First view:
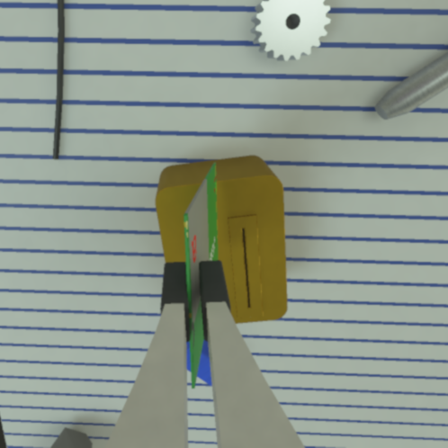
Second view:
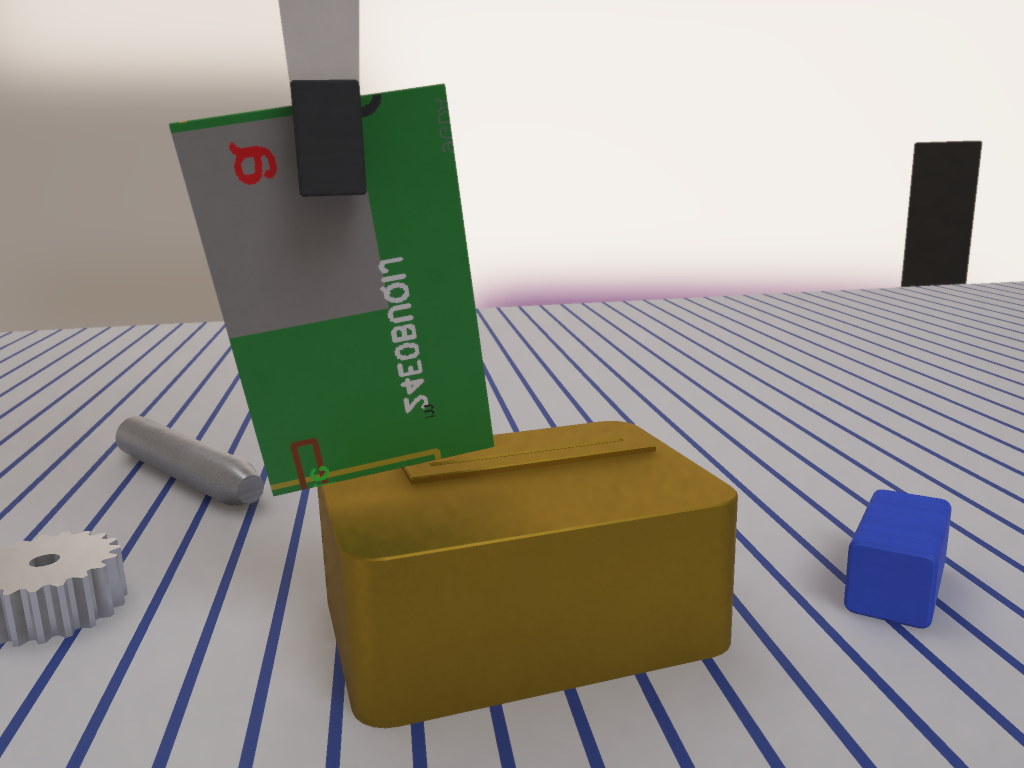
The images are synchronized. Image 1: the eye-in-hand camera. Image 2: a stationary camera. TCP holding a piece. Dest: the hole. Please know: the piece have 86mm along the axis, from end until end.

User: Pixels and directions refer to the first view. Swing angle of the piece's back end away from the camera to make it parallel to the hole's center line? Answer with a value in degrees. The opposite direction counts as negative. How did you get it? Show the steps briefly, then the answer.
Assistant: Tip at (216, 212)
50 mm back along its center line: (204, 252)
If it were straight, that would be at (229, 268)
The difference has a component of 18.7 px towards the camera
At about 2.25 px/mm, that's 18.7 / 2.25 = 8.3 mm
Its back end leans asin(8.3 / 50) = 10° that way, so its tip points away from the camera
Final answer: 10
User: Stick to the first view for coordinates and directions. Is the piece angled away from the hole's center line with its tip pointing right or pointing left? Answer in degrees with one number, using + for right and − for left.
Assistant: 8
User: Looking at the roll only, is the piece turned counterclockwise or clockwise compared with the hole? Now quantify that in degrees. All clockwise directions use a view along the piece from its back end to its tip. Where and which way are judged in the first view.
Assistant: 4° clockwise
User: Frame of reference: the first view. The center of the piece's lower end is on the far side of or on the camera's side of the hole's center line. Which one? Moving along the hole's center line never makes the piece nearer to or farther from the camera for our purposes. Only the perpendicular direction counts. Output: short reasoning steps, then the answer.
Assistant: The first view: tip at (216, 212), hole at (246, 270)
The second view: tip at (386, 470), hole at (529, 451)
Let g be the gap along the axis, d the offset away from the first view's camera, and s the offset to the right in the first view
s ≈ -7.5 mm
In the first view it looks -31.9 mm out along the axis: 0.59 g + 0.81 d + 0.03 s = -31.9
In the second view it looks -4.0 mm out along the axis: 0.94 g + 0.15 d + 0.3 s = -4.0
Solving: g = 5.0 mm, d = -42.7 mm
Final answer: camera's side
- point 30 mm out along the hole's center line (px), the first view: (257, 306)
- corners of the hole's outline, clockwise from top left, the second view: (435, 463), (616, 439), (618, 440), (436, 464)
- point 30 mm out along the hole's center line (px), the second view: (527, 344)
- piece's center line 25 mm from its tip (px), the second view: (367, 378)
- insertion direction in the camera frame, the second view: [0.02, 0.97, 0.26]
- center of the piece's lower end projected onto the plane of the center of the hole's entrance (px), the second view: (387, 490)
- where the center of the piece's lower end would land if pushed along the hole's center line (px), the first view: (215, 208)
